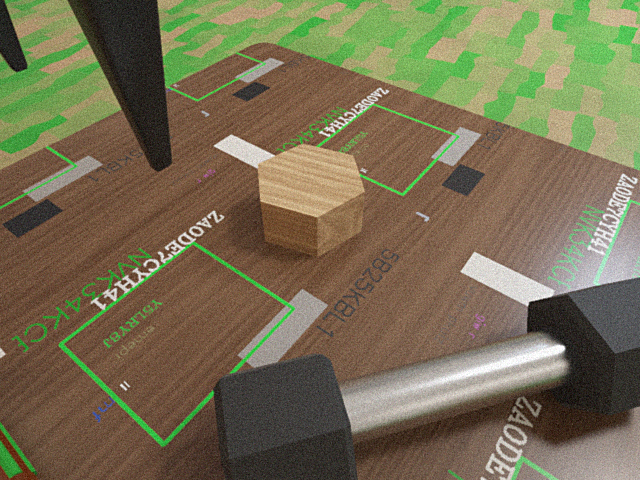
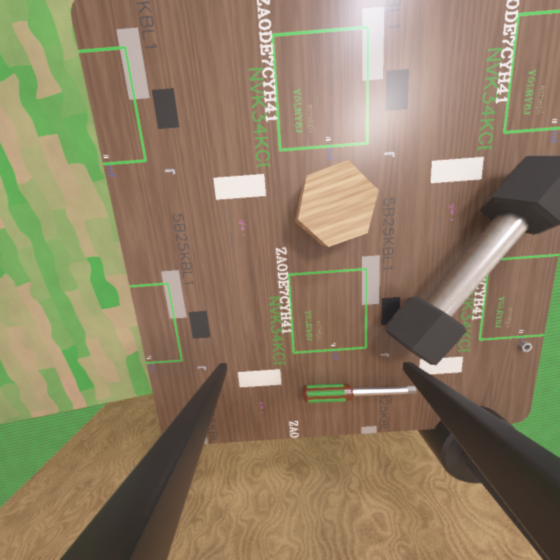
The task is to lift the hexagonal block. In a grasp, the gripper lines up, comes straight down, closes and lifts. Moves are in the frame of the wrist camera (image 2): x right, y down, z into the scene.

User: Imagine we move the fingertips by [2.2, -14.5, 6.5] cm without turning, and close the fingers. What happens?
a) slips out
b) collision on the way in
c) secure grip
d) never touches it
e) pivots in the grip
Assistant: a

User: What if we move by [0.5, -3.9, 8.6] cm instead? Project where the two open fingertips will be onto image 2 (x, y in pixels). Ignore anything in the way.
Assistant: [254, 290] and [358, 290]

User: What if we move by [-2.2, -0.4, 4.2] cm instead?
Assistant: [211, 339] and [343, 338]
